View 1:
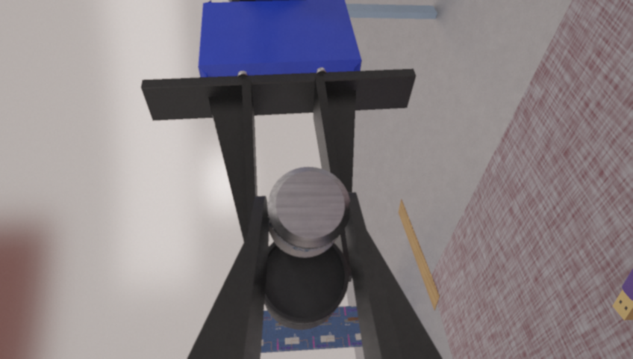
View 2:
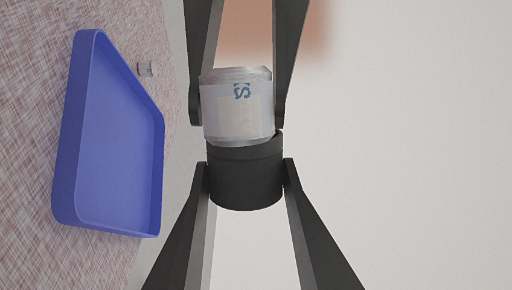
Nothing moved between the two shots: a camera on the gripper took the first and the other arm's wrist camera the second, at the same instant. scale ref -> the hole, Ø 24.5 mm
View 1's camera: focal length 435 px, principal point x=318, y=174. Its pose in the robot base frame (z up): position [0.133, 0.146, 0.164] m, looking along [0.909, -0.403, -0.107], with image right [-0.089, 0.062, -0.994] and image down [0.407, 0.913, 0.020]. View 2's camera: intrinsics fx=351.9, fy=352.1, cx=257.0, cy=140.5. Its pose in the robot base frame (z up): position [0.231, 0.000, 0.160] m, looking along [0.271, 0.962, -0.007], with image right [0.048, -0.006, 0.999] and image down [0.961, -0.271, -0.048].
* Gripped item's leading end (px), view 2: x=240, y=141
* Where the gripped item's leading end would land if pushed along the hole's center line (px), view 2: x=240, y=145
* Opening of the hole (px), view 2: x=244, y=132
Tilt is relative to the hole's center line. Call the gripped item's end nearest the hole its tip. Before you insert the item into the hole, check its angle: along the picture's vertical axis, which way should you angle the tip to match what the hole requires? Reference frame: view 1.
Down
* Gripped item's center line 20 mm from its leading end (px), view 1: x=309, y=206
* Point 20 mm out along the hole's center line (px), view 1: x=305, y=258
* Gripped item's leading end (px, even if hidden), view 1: x=303, y=222
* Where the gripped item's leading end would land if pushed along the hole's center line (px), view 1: x=303, y=223
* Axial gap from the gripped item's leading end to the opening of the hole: 1 mm
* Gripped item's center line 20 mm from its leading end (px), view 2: x=235, y=75
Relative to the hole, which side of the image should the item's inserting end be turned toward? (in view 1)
Right
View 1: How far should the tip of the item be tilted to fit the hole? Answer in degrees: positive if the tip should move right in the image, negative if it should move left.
+3°
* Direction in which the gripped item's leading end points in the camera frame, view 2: [0.07, 0.98, 0.18]
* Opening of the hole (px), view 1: x=303, y=274
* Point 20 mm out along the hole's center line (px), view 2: x=242, y=75
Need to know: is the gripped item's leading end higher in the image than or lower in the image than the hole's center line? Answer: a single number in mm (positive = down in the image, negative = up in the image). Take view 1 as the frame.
-16
